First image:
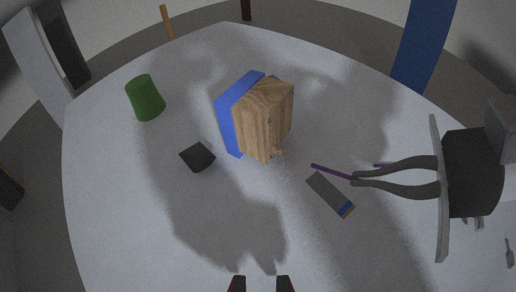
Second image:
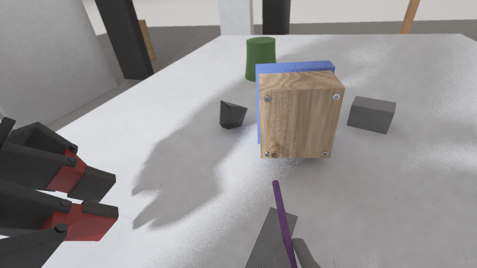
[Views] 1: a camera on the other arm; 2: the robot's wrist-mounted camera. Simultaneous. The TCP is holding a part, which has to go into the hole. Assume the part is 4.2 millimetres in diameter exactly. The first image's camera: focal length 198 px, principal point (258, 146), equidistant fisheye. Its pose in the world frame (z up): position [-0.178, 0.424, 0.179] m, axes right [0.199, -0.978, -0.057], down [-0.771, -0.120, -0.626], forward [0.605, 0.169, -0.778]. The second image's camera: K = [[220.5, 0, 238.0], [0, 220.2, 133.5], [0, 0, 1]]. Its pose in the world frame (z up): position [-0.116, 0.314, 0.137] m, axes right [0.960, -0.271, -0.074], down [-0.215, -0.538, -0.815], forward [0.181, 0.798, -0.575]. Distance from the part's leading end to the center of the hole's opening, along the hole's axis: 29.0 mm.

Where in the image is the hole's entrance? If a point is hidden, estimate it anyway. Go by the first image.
(283, 153)
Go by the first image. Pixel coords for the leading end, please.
(311, 164)
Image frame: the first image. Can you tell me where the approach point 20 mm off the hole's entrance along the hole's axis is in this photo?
(302, 161)
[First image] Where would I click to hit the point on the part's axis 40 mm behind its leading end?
(351, 178)
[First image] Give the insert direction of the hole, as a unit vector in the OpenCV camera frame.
[-0.85, -0.37, 0.36]
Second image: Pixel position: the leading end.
(275, 182)
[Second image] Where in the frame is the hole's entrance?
(274, 155)
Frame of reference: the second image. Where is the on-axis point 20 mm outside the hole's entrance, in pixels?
(276, 174)
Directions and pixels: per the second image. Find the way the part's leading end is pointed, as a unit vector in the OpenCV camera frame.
[-0.01, -0.55, 0.84]
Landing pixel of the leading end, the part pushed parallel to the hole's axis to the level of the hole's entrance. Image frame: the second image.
(272, 152)
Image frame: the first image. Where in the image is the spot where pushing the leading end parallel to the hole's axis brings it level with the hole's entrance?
(283, 152)
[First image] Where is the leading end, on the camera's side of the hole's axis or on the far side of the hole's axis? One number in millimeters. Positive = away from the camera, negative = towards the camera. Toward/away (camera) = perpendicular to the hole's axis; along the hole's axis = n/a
-2.8
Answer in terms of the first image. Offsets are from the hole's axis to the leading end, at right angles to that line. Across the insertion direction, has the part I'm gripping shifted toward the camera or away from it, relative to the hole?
It has shifted toward the camera.
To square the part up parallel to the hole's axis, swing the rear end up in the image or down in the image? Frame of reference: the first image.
down
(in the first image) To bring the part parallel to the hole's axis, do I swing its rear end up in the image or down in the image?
down
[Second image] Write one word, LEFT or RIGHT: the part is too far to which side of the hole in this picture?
LEFT
